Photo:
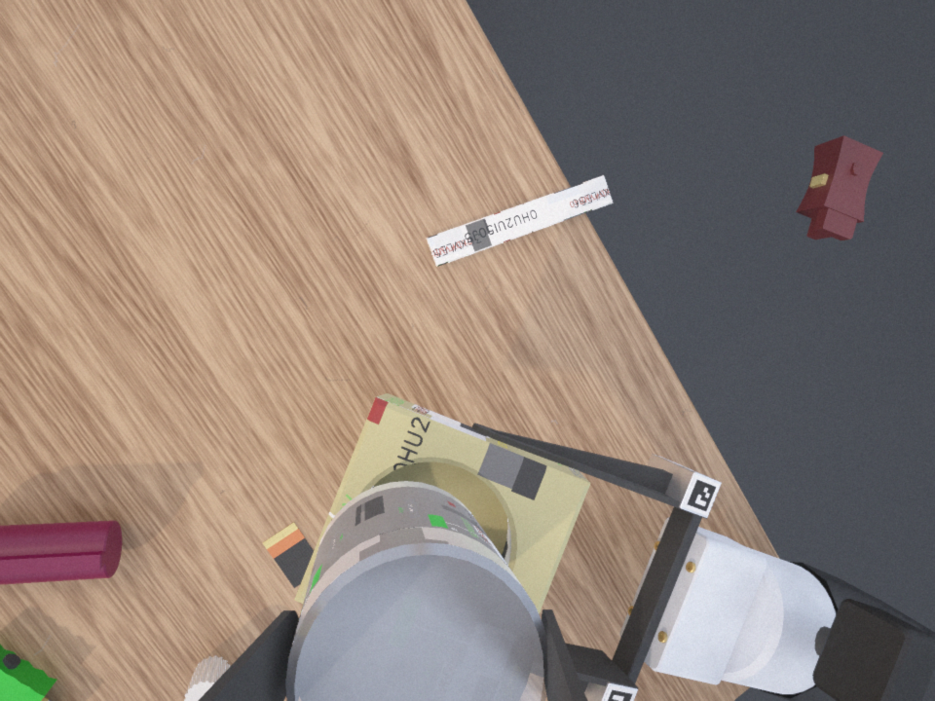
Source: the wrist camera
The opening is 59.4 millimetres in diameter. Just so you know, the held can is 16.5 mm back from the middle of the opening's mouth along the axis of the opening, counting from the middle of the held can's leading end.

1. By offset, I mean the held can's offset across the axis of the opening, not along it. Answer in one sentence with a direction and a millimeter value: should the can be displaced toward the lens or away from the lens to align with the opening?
It should be displaced 5.1 mm toward the lens.
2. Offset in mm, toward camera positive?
-5.1 mm
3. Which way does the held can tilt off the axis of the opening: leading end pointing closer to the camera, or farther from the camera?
Farther
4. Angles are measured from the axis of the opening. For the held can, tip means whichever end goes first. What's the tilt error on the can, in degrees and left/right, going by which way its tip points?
9.3° left
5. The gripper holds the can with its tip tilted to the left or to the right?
The tip is tilted to the left.
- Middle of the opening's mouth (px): [430, 544]
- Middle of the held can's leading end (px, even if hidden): [402, 566]
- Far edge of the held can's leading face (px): [378, 644]
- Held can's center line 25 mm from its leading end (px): [407, 592]
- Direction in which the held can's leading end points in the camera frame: [-0.15, 0.02, 0.99]
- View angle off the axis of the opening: 16.2 degrees
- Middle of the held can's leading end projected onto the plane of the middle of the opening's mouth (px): [408, 551]
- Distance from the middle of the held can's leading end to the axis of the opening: 8.5 mm
